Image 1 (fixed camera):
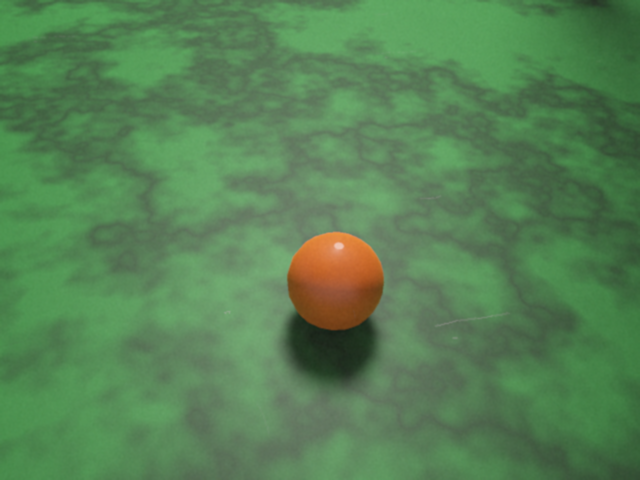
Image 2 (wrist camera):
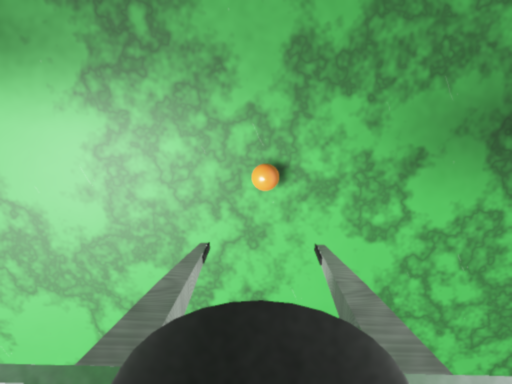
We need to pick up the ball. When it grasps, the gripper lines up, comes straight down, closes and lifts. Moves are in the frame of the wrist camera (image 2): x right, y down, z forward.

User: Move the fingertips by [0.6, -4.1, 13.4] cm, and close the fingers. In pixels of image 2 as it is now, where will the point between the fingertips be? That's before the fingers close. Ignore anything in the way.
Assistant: [265, 180]

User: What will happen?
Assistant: The fingers miss it, and close on air.

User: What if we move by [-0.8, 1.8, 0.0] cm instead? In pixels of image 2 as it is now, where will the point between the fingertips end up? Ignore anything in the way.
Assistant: [246, 279]

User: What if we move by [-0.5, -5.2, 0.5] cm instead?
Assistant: [252, 152]

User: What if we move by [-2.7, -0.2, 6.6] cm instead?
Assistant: [225, 227]

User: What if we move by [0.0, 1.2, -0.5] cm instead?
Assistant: [262, 271]
